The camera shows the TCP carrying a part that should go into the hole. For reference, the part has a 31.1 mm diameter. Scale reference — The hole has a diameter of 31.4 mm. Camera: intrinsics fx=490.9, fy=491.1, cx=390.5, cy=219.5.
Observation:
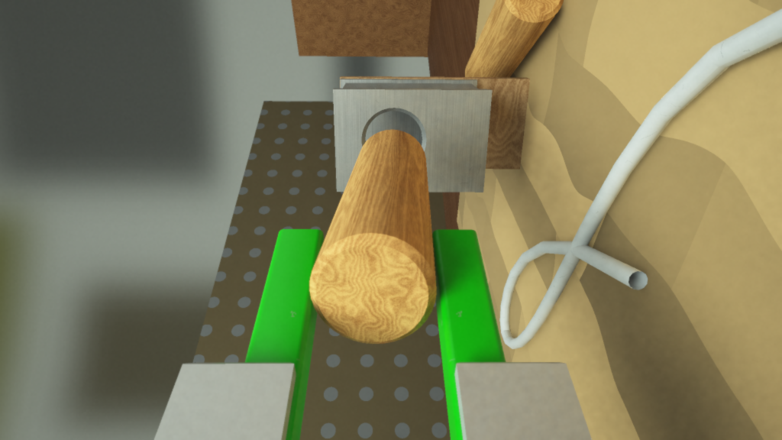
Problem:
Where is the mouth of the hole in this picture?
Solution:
(394, 140)
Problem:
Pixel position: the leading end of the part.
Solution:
(392, 162)
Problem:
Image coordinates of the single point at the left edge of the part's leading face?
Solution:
(363, 161)
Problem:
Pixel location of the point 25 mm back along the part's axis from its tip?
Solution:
(389, 178)
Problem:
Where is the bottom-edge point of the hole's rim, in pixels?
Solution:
(393, 168)
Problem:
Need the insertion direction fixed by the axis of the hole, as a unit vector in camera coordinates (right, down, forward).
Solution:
[-0.01, -0.38, 0.92]
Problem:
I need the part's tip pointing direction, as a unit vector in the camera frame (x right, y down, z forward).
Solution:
[0.04, -0.38, 0.92]
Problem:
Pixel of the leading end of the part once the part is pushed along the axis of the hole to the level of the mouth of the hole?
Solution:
(391, 139)
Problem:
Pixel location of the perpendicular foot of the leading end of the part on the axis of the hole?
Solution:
(395, 162)
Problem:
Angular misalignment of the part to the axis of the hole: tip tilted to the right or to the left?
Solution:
right
